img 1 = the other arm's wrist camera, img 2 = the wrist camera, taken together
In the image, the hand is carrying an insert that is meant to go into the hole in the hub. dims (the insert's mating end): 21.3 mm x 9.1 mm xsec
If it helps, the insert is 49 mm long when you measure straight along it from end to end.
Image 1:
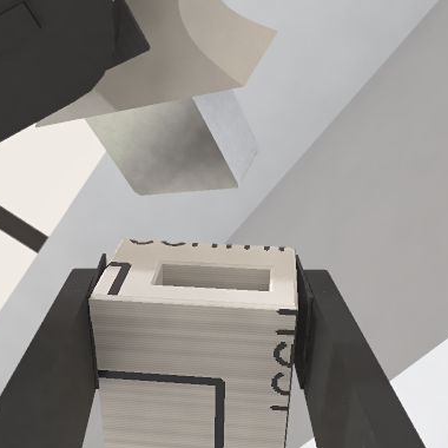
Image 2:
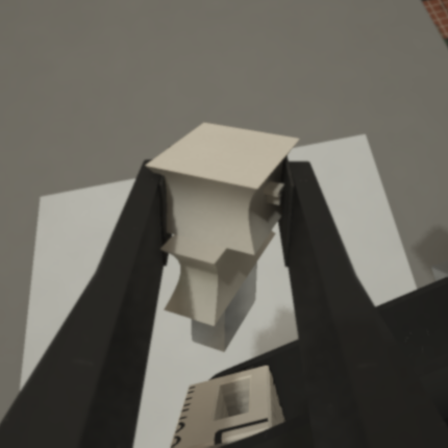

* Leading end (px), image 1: [197, 174]
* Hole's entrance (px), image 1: [213, 275]
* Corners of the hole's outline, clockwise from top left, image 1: [162, 261], [270, 267], [269, 290], [153, 283]
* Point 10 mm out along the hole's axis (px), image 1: [214, 226]
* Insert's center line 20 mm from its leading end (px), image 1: [136, 69]
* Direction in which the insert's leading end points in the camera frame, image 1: [0.43, 0.63, 0.64]
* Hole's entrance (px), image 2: [232, 396]
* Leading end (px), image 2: [225, 321]
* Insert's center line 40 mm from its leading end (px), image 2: [226, 188]
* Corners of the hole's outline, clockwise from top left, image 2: [219, 383], [249, 375], [248, 411], [212, 420]
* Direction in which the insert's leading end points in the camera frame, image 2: [-0.01, 0.89, 0.46]
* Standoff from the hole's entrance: 21.1 mm
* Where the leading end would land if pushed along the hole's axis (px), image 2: [247, 396]
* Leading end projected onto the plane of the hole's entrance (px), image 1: [197, 284]
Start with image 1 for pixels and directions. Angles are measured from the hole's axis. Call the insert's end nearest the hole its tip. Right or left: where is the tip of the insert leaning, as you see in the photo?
right
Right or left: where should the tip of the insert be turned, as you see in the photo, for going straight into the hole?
left
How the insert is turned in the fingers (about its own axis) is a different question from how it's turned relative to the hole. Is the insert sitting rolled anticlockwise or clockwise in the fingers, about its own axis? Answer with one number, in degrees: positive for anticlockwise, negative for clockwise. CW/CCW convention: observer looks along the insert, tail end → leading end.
-24
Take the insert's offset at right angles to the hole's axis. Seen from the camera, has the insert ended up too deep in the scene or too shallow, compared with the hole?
Too shallow
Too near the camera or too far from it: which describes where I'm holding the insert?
Too near the camera.
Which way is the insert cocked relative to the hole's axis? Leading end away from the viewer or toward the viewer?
Away
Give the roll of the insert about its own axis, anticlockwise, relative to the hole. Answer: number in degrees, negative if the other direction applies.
-24
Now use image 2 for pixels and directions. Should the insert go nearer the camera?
No
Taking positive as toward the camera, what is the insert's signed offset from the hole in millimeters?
+3.2 mm
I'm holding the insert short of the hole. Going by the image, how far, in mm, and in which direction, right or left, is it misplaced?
3.7 mm, right
